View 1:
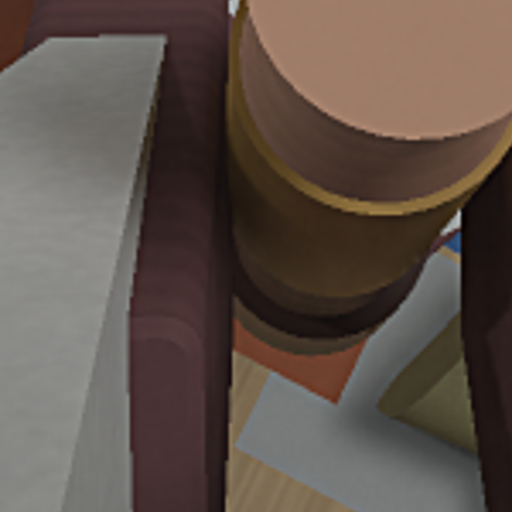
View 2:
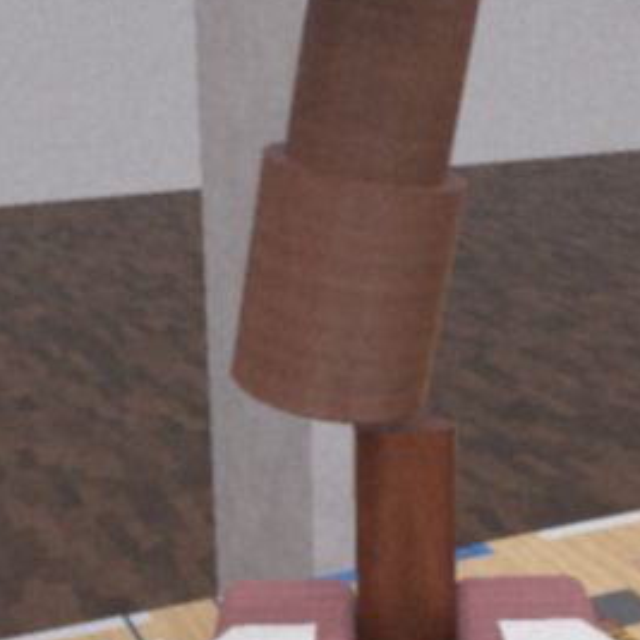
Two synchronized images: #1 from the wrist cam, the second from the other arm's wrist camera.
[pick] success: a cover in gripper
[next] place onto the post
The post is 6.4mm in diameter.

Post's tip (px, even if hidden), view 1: [283, 172]
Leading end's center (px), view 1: [311, 252]
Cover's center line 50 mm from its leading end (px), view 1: [360, 117]
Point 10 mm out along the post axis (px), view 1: [282, 192]
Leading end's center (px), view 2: [327, 388]
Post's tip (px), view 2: [404, 424]
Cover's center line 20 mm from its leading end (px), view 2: [381, 71]
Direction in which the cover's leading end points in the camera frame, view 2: [-0.17, 0.94, 0.31]
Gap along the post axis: 2 mm
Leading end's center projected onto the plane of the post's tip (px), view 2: [328, 421]
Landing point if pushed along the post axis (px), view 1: [311, 247]
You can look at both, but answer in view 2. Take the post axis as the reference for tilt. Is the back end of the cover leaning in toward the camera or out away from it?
toward
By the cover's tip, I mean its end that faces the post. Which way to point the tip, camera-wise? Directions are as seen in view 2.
Toward the camera.
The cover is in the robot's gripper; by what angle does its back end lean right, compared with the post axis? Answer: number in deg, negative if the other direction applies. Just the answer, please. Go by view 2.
10
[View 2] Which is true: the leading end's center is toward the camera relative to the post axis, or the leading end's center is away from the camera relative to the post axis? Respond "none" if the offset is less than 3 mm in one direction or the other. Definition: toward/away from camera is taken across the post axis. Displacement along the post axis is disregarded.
none
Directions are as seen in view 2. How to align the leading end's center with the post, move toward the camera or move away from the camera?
Toward
